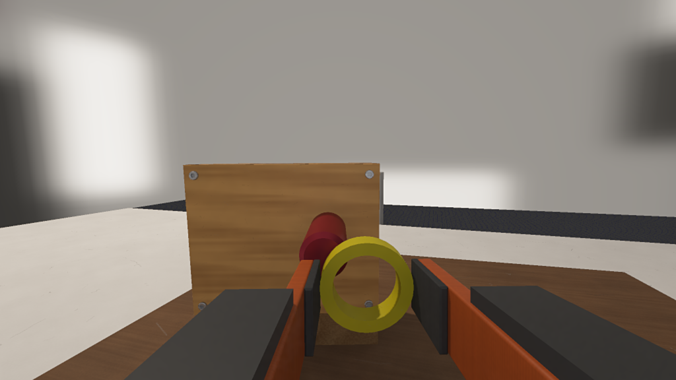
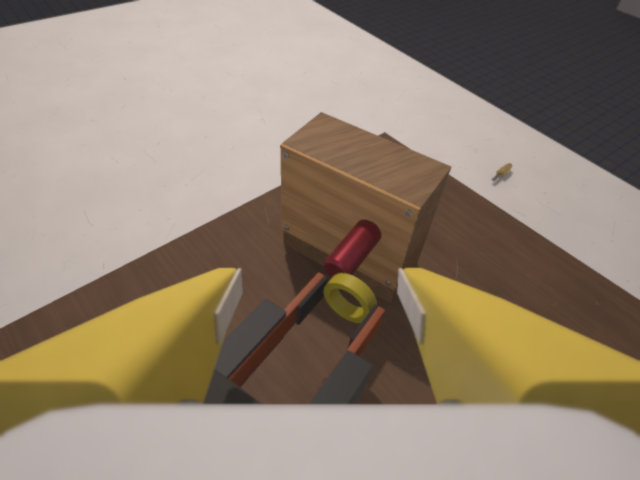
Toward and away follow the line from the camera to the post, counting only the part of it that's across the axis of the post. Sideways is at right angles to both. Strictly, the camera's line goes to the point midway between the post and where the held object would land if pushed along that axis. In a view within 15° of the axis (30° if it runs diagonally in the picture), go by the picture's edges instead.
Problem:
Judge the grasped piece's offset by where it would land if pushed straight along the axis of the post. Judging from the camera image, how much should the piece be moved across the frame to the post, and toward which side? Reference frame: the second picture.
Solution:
17 mm toward the left
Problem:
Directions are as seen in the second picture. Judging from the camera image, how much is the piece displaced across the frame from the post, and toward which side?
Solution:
17 mm toward the right
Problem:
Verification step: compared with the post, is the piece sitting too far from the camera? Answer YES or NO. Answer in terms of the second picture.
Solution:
YES
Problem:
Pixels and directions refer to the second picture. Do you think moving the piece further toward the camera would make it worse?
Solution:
No
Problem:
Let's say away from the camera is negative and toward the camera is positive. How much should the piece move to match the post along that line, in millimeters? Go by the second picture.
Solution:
+3 mm
